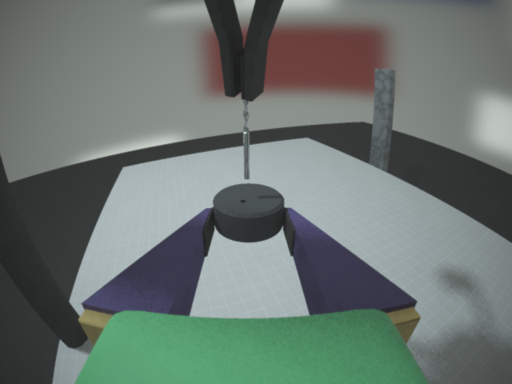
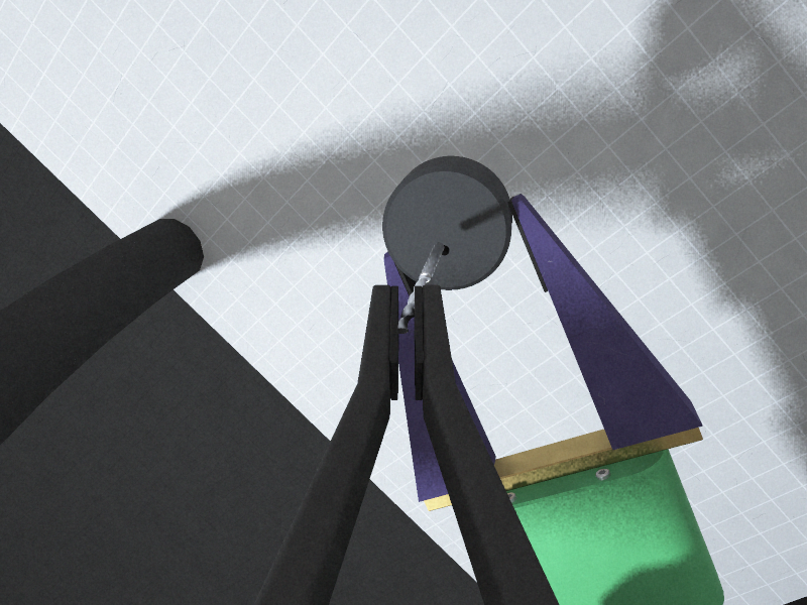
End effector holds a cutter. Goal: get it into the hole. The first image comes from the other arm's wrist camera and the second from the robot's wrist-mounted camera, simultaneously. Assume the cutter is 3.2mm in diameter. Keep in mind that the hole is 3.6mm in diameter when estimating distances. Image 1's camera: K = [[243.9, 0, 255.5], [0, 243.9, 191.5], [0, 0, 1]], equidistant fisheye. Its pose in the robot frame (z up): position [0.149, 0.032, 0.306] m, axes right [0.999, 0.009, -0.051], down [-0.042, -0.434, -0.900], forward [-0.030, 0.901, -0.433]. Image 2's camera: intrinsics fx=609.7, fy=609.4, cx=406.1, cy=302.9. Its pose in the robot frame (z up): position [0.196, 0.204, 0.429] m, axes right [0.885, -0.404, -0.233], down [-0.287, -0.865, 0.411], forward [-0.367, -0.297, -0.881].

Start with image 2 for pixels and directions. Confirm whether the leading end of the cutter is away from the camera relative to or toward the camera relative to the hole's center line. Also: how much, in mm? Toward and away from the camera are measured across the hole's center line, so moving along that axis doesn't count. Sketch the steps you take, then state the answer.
Image 2: leading end at [439, 246], hole at [444, 250]
Image 1: leading end at [246, 178], hole at [243, 201]
Let g be the gap along the axis, d the offset away from image 2's camera, and s the offset to the right in image 2
s ≈ -1.9 mm
In image 2 it looks -0.5 mm out along the axis: 0.34 g + 0.94 d + 0.01 s = -0.5
In image 1 it looks 12.7 mm out along the axis: 0.88 g - 0.32 d - 0.34 s = 12.7
Solving: g = 11.9 mm, d = -4.8 mm
Final answer: Toward, 4.8 mm

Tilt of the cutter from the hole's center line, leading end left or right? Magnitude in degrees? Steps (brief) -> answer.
Leading end at [439, 246]
50 mm back along its center line: [409, 312]
If it were straight, that would be at [411, 312]
The difference has a component of 2.4 px left
At about 4.25 px/mm, that's 2.4 / 4.25 = 0.6 mm
Its back end leans asin(0.6 / 50) = 1° that way, so its leading end points right
Final answer: Right, 1 deg

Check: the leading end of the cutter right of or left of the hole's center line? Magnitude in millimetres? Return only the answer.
Left, 1.9 mm
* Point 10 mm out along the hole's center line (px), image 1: [243, 185]
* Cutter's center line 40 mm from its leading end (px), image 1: [246, 107]
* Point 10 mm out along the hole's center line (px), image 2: [440, 260]
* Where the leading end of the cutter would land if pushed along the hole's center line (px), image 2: [443, 235]
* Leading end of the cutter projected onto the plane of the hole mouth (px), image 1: [247, 197]

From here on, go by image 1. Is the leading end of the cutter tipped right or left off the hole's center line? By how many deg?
Right, 1 deg
